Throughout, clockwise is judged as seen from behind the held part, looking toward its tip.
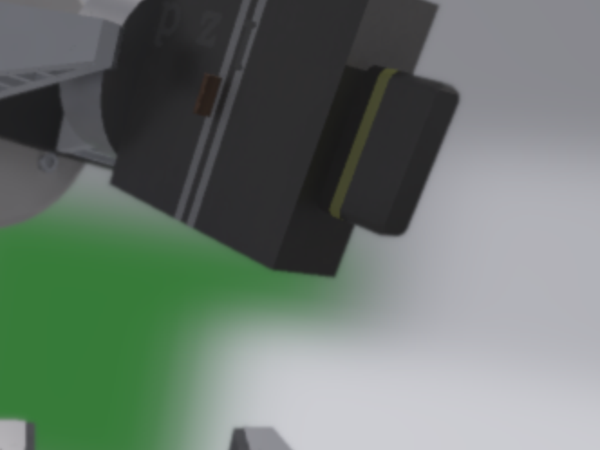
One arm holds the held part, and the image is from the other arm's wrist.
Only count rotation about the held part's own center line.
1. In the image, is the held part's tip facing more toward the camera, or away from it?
toward

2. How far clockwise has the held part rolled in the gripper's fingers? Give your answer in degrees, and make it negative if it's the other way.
5.2
